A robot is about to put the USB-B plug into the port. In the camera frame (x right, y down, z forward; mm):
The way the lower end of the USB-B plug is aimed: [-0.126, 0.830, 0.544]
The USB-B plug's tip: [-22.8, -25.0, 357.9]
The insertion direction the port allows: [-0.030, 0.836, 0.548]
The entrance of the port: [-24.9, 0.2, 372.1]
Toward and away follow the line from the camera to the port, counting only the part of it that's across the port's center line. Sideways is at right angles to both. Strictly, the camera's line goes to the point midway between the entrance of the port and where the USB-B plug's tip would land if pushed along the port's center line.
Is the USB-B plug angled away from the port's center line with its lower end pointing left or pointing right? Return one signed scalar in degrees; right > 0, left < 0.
-6
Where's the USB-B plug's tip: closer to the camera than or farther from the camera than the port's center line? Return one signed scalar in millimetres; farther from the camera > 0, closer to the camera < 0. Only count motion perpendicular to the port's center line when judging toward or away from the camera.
2
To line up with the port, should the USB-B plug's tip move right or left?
left
